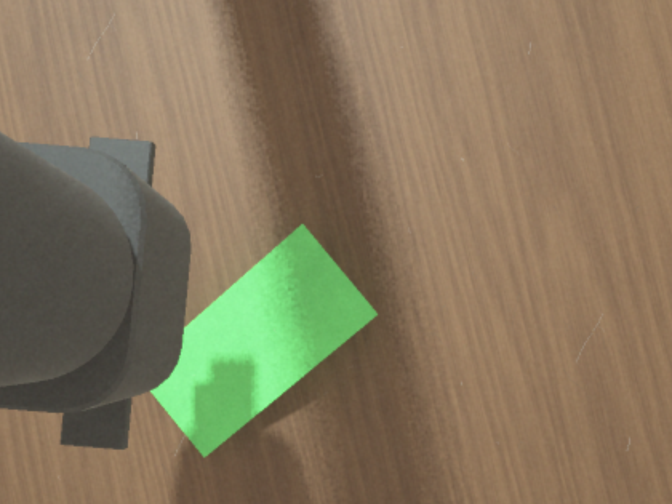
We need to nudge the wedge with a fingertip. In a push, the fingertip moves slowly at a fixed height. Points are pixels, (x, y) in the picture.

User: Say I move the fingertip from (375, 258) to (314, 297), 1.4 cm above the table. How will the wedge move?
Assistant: It slides along with almost no turn.
